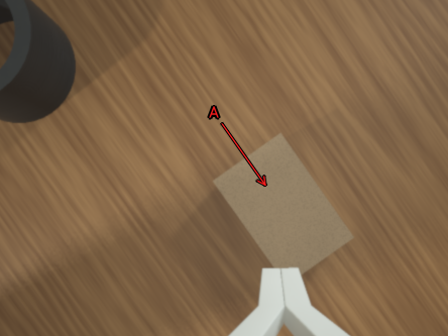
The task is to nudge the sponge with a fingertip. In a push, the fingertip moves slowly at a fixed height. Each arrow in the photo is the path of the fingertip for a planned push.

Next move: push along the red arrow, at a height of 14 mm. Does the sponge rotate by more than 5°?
No.
